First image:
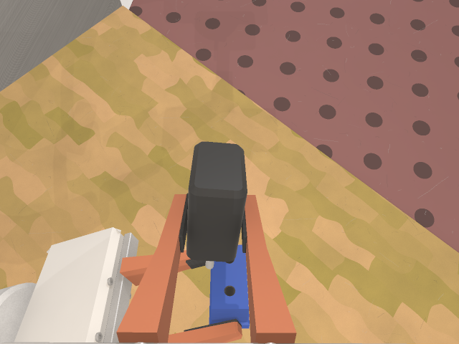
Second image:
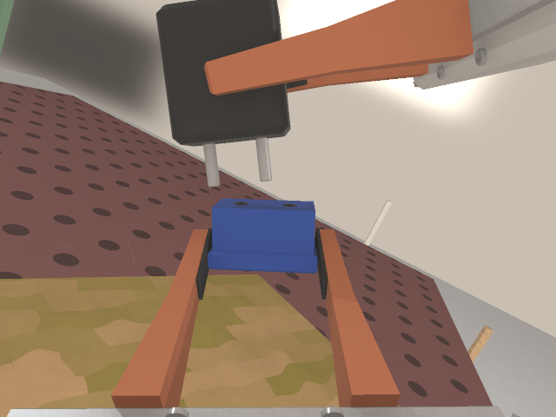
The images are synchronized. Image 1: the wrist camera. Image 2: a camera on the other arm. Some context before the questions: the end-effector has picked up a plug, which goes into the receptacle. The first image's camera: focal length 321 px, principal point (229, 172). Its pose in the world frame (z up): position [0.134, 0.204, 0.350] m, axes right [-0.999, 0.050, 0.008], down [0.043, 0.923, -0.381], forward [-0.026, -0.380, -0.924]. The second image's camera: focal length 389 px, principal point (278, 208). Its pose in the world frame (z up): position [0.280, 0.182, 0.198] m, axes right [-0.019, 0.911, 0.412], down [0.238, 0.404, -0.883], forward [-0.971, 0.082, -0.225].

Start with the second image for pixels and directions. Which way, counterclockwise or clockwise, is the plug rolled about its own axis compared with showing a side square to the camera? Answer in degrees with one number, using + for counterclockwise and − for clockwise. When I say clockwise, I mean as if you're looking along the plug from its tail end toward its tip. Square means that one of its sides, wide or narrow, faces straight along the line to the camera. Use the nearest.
-9.7
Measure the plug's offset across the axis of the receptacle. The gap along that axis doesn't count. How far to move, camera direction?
10 mm away from the camera.
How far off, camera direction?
10 mm too close to the camera.
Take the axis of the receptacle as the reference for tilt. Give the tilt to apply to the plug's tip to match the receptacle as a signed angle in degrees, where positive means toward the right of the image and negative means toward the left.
-7.0°
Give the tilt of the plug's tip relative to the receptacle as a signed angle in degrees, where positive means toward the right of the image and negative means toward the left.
+7.0°
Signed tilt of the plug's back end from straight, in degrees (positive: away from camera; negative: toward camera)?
+5.6°
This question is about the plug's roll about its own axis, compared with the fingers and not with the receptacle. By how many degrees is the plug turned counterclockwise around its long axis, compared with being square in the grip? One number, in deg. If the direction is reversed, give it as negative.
+0.3
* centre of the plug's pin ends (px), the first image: (210, 251)
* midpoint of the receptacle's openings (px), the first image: (229, 274)
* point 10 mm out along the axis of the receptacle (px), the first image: (229, 265)
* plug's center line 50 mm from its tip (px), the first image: (217, 181)
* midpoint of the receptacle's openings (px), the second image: (265, 204)
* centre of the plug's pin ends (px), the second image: (240, 183)
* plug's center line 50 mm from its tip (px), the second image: (223, 40)
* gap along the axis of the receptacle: 9 mm
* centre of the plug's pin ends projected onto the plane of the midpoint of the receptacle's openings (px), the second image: (240, 209)
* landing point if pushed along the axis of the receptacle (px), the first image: (210, 260)
